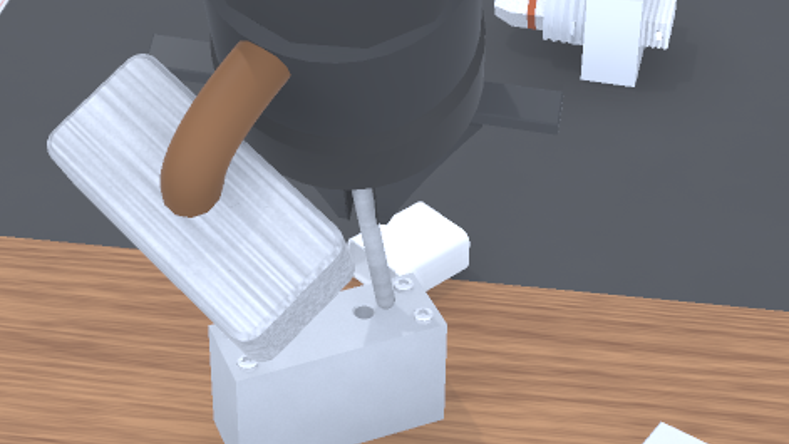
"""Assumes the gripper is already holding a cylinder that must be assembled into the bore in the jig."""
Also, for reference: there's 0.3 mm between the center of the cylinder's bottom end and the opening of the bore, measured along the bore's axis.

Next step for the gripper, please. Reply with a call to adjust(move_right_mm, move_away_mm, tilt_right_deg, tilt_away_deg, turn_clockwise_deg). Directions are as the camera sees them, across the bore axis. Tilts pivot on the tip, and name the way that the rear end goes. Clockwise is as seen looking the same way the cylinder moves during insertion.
adjust(-7.0, -1.7, 10, -2, 0)
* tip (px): (387, 306)
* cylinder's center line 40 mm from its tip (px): (363, 200)
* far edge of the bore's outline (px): (364, 304)
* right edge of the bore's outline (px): (374, 311)
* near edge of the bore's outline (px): (364, 317)
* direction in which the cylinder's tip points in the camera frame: [0.18, 0.85, 0.49]
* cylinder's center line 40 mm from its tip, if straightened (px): (388, 201)
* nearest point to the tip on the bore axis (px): (364, 310)
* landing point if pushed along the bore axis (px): (387, 307)
